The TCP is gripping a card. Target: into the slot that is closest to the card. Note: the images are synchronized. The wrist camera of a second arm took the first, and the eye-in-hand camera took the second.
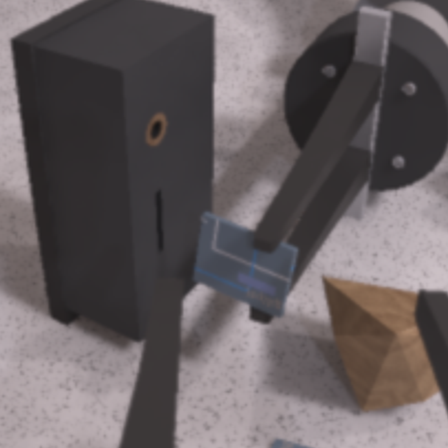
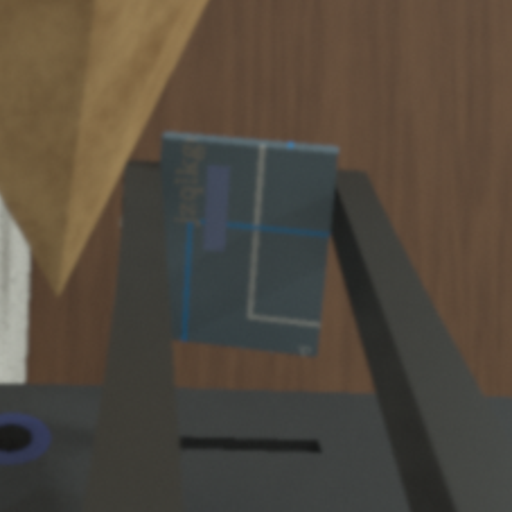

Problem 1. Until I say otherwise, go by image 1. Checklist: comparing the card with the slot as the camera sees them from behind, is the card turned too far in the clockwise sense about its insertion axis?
Yes
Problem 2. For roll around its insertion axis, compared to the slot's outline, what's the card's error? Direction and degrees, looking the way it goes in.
Clockwise 12°
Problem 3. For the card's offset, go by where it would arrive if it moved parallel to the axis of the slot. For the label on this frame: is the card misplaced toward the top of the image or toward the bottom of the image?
Bottom
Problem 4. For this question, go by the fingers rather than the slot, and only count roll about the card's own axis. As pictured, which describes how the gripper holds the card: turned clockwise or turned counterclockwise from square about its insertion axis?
It's held turned clockwise from square.
